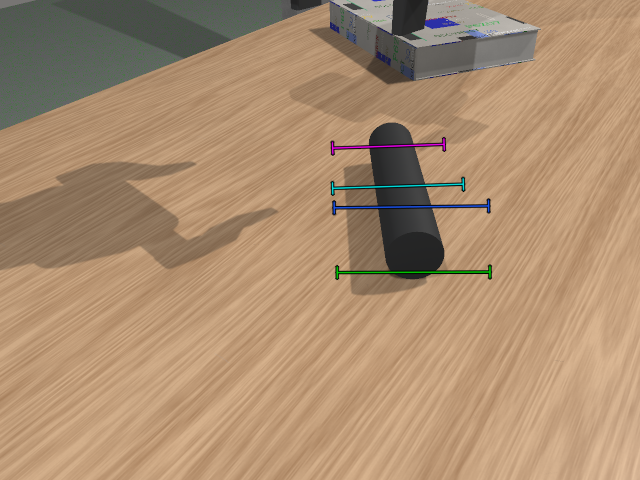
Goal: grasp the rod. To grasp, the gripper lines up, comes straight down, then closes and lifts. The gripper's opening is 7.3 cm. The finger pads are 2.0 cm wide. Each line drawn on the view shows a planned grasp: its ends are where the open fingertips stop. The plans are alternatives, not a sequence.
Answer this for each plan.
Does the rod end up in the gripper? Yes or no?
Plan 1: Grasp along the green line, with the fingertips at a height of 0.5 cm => Yes
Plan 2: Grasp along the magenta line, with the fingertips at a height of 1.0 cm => Yes
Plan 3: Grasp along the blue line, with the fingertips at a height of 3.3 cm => No
